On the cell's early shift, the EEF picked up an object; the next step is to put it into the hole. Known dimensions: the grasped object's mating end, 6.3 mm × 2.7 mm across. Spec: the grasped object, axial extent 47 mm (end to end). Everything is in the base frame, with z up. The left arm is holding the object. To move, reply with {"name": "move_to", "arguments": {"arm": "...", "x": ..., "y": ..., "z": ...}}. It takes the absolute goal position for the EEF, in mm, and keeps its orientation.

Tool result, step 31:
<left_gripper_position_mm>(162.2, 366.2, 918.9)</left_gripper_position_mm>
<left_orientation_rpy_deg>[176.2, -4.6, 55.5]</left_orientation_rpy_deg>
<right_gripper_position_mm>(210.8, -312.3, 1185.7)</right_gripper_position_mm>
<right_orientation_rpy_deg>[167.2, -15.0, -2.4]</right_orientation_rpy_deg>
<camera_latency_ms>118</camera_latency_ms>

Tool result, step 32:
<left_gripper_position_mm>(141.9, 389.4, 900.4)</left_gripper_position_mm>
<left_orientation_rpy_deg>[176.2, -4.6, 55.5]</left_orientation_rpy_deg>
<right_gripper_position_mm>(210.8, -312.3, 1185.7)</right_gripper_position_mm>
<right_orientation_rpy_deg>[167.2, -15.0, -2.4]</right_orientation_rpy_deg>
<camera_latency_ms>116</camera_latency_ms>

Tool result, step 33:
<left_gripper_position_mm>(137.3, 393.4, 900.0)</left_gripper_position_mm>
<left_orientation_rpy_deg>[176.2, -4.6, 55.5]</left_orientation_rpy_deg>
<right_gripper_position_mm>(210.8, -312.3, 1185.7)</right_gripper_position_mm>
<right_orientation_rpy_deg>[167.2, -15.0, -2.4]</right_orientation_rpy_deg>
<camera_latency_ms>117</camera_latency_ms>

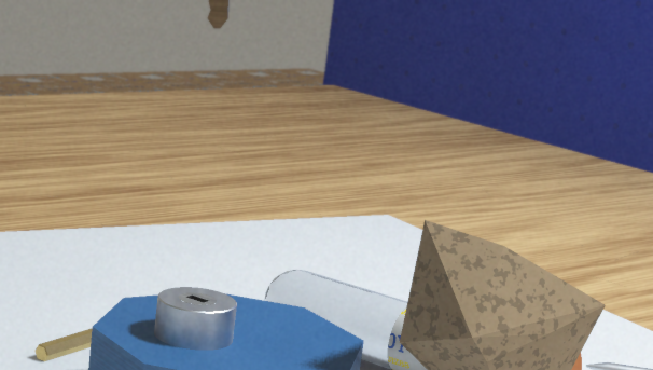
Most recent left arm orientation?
[176.2, -4.6, 55.5]
